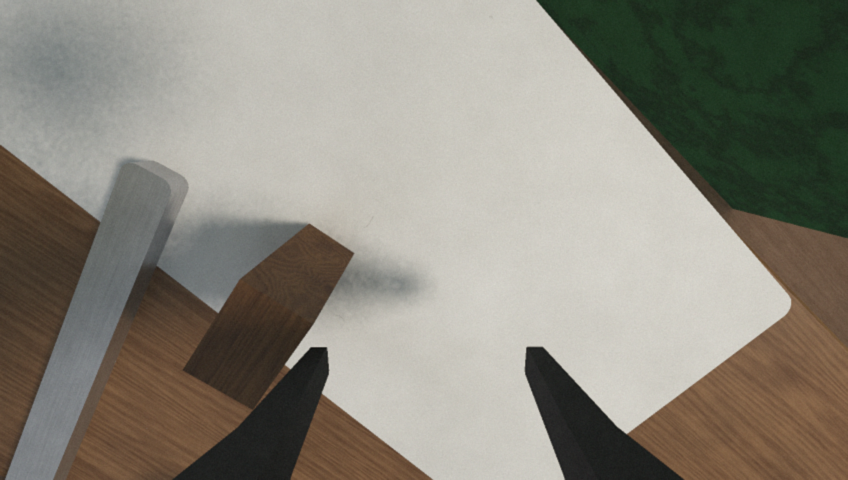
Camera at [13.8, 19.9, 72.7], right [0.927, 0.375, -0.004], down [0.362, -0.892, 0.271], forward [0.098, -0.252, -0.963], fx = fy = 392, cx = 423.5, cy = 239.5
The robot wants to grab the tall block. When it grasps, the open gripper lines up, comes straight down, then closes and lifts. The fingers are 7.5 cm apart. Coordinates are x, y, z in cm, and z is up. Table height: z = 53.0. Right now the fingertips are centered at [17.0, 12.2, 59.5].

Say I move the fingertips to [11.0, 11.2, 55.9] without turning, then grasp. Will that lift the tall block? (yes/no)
yes
